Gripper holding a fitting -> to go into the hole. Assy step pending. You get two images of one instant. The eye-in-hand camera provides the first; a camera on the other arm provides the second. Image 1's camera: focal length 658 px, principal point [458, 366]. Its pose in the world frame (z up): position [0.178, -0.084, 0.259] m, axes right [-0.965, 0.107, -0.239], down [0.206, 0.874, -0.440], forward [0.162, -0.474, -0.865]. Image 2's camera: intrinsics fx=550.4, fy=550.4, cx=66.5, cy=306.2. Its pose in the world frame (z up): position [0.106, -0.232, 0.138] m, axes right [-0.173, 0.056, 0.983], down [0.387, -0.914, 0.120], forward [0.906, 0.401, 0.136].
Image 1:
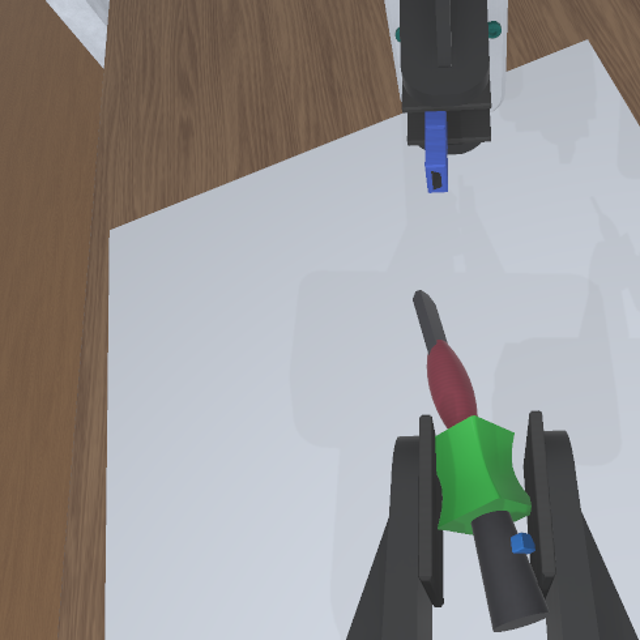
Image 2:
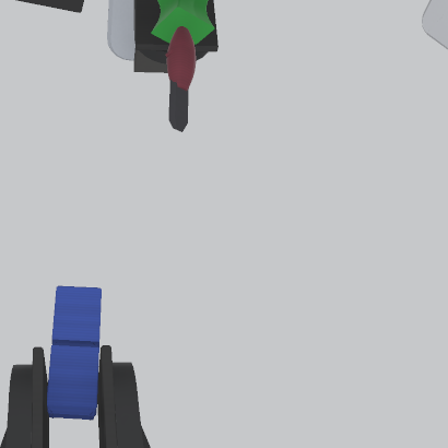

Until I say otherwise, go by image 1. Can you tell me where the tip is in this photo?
[422, 293]
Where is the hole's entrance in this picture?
[436, 180]
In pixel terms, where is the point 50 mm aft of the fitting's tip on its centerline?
[518, 610]
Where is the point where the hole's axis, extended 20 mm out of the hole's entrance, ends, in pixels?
[437, 253]
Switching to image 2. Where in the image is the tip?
[178, 129]
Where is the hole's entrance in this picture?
[79, 291]
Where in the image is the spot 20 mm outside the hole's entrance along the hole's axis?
[84, 207]
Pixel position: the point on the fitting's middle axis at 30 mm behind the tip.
[182, 18]
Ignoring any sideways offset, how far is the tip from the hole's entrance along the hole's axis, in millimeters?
44.0 mm
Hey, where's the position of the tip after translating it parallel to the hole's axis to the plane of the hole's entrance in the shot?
[186, 299]
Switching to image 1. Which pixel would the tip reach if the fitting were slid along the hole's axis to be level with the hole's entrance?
[423, 104]
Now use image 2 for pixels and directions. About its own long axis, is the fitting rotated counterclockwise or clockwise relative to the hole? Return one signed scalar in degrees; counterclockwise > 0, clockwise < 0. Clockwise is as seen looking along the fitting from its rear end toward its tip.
32
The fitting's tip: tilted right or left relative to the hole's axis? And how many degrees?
left, 3°
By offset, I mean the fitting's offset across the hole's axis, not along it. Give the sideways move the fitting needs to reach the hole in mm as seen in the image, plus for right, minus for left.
-20.0 mm
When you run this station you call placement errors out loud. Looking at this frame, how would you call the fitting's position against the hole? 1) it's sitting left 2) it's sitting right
2
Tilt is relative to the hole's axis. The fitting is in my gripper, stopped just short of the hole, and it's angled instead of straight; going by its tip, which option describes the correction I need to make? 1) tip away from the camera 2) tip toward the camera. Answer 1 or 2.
2
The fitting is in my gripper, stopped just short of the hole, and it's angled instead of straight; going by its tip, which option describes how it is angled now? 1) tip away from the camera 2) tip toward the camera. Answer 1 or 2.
1
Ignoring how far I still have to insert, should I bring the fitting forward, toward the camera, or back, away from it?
I should bring it forward.
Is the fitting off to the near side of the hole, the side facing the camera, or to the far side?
far
